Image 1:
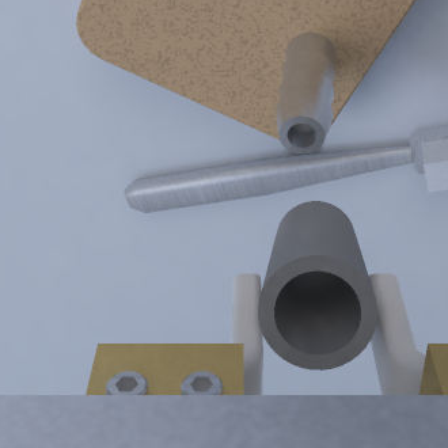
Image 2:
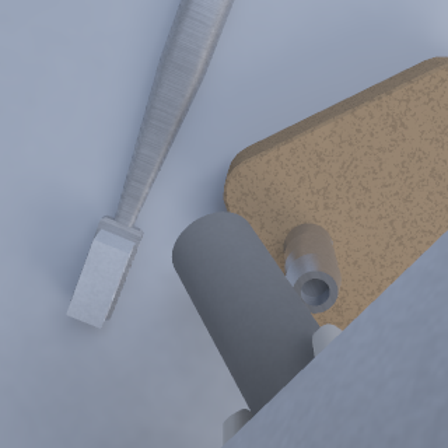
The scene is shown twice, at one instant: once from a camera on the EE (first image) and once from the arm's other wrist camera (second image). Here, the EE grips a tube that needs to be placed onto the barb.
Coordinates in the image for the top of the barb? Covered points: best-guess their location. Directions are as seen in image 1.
x=302, y=135

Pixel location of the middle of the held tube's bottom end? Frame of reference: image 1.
x=315, y=239

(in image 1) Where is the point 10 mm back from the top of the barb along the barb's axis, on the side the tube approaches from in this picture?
x=298, y=168

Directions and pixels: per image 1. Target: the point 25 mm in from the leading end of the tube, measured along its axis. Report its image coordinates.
x=316, y=267

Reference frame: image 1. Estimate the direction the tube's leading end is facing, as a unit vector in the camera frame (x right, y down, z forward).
[0.09, -0.16, 0.98]

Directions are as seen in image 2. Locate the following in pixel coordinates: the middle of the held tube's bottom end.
x=212, y=247

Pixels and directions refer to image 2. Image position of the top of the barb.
x=315, y=292

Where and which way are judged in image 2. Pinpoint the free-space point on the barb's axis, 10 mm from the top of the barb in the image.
x=318, y=311

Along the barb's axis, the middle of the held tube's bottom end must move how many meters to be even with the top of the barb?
0.005 m

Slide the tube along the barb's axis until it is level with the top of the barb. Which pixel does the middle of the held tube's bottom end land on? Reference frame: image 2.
x=214, y=239

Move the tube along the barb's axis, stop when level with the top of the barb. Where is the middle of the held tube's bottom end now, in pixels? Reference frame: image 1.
x=316, y=222

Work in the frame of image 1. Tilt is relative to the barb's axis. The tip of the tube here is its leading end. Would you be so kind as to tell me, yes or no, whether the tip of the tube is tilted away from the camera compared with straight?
Yes

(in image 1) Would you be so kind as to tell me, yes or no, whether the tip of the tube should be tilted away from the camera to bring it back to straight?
No

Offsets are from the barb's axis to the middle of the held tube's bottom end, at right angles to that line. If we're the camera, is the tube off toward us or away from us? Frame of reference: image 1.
away from us

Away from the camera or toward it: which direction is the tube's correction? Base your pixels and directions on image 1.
Toward the camera.

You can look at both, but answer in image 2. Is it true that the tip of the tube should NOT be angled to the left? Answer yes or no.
yes
